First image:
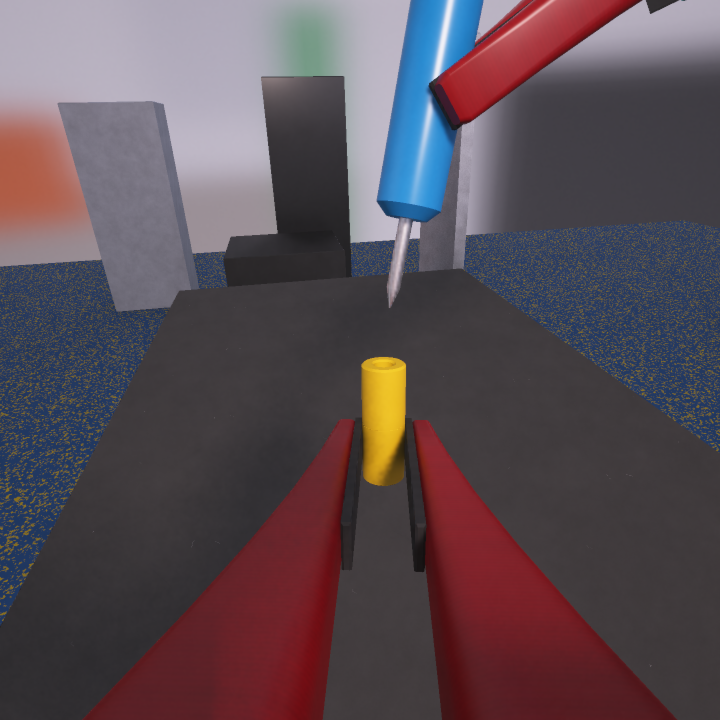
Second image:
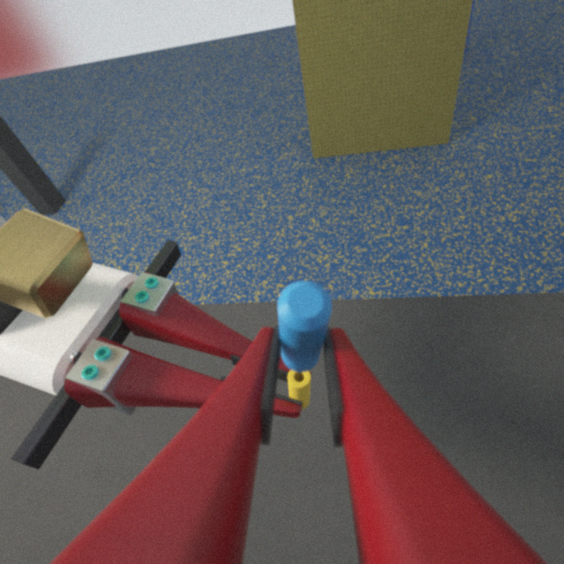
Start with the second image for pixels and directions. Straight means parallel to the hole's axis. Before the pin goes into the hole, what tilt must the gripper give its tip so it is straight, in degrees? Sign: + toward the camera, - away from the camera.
+11°
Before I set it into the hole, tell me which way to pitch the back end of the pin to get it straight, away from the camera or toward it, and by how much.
Away from the camera by 11°
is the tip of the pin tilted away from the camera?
yes
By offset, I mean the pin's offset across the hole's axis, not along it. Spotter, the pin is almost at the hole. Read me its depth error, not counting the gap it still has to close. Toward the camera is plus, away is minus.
+1.1 mm
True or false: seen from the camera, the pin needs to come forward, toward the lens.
False
